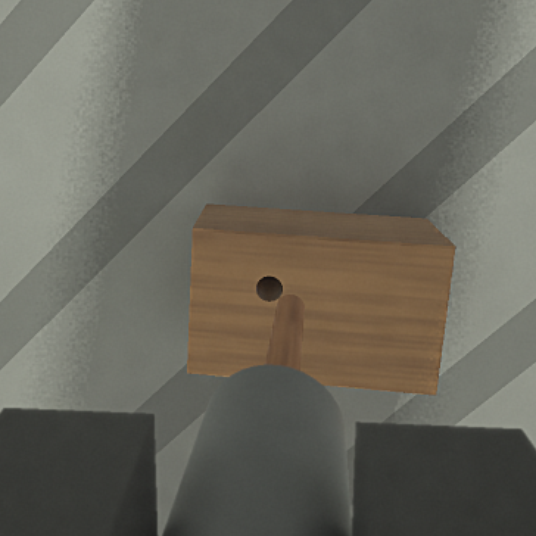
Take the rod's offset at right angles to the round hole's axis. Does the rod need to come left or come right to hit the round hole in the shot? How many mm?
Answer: Left, 4.1 mm
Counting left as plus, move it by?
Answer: 4.1 mm
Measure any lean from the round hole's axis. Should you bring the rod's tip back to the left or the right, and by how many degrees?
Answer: The left, 4°
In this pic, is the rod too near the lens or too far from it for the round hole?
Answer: Too near
